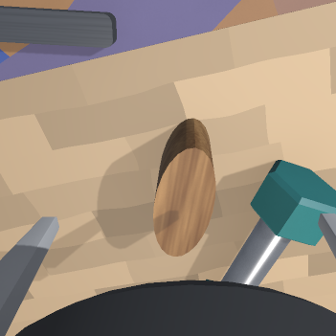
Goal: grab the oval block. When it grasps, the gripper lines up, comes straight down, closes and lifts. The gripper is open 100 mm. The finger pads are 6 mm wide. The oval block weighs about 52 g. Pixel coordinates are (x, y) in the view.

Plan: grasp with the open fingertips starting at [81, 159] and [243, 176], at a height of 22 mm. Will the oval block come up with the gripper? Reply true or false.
true
